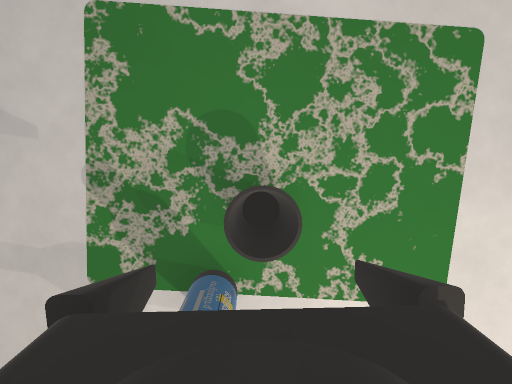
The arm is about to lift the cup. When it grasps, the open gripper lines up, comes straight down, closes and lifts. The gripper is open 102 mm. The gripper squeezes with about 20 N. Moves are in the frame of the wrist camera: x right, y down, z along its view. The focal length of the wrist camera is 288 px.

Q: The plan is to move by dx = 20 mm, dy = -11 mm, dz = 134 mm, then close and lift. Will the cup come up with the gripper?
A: Yes.

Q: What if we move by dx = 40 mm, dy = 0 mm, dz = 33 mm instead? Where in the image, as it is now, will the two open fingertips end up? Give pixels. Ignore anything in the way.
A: [237, 259] and [399, 256]

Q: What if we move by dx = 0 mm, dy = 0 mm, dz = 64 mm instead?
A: [186, 249] and [325, 246]
